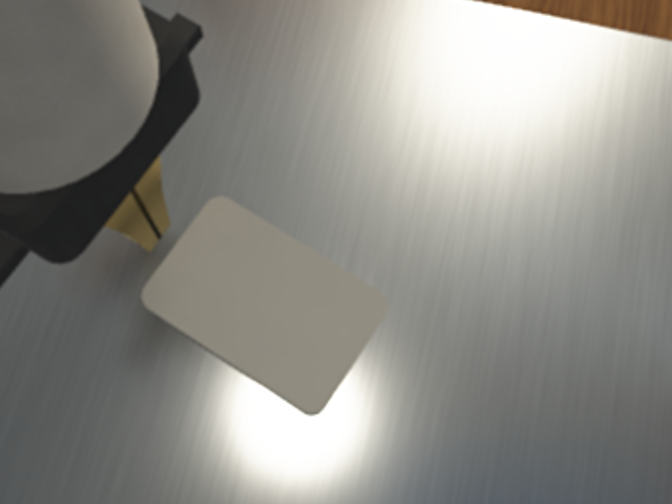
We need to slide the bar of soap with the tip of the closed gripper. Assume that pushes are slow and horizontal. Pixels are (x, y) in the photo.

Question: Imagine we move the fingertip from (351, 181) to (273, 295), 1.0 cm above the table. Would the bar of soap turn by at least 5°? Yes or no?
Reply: No
